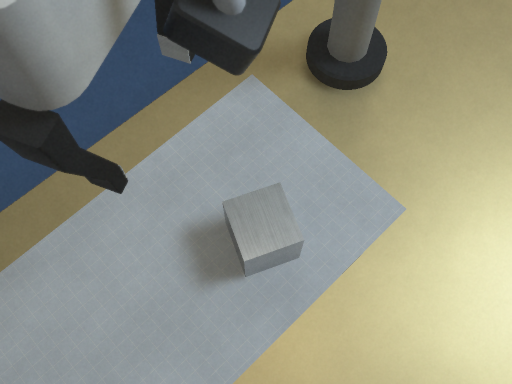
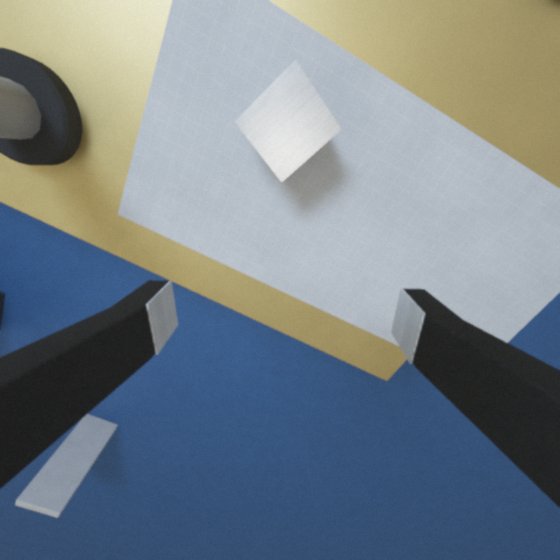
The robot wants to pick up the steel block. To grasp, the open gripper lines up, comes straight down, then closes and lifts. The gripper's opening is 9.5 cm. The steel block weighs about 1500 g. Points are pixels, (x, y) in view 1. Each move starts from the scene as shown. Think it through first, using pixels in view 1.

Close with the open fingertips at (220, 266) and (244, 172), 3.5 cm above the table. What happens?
Way in: clear.
The fingers overlap it by 2.2 cm from their tips.
They meet a corner or a slope.
That's too steep for friction to hold.
Answer: It slips out as the fingers close.

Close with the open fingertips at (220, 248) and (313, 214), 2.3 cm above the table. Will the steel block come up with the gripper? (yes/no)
Way in: clear.
The fingers overlap it by 3.4 cm from their tips.
Width at the pads: 5.5 cm
Once gripped, the pads press on it head-on.
Weight: about 1500 g
Center of mass: (262, 230), 0.1 cm horizontally from the middle of where it's gripped
The pads can hold that.
Answer: yes

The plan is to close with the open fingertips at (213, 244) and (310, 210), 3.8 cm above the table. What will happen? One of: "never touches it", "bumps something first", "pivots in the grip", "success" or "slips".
Way in: clear.
The fingers overlap it by 1.9 cm from their tips.
Width at the pads: 5.5 cm
Once gripped, the pads press on it head-on.
Weight: about 1500 g
Center of mass: (262, 230), 0.0 cm horizontally from the middle of where it's gripped
The pads can hold that.
Answer: success

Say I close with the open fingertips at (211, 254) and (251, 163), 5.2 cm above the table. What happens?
Way in: clear.
The fingers overlap it by 0.6 cm from their tips.
They meet a corner or a slope.
That's too steep for friction to hold.
Answer: It slips out as the fingers close.

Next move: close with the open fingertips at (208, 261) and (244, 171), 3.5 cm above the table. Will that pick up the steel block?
Way in: clear.
The fingers overlap it by 2.2 cm from their tips.
They meet a corner or a slope.
That's too steep for friction to hold.
Answer: No.
